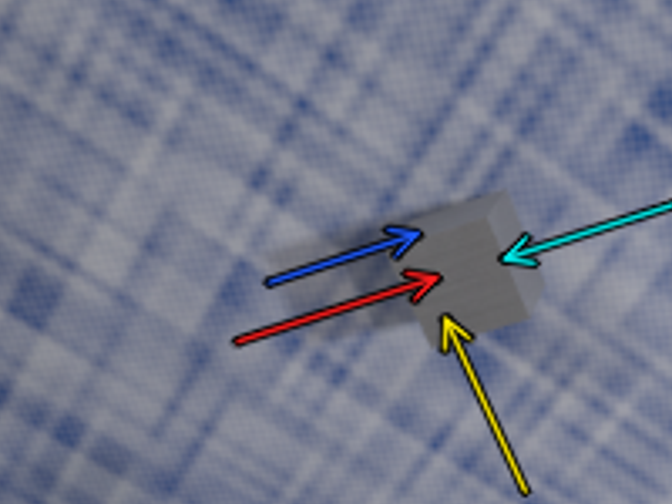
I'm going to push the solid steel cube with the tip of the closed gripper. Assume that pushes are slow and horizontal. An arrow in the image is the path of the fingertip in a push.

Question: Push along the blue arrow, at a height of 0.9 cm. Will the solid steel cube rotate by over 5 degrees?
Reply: Yes.

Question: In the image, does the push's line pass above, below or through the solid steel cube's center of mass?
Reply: Above it
